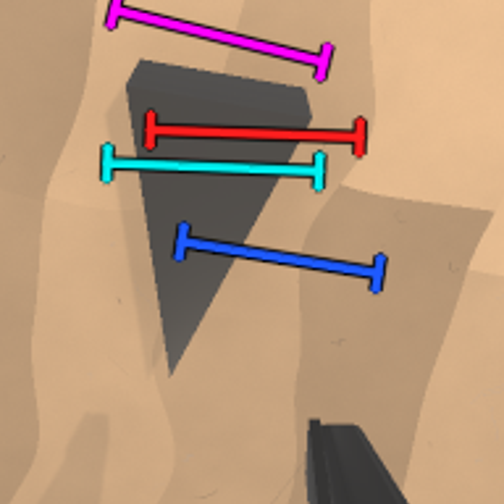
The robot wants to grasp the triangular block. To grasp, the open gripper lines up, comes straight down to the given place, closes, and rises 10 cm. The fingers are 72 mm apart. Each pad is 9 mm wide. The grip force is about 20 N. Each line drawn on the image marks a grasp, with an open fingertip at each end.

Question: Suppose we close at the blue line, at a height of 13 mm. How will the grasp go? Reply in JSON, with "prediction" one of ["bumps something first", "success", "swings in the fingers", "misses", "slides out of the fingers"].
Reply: {"prediction": "bumps something first"}
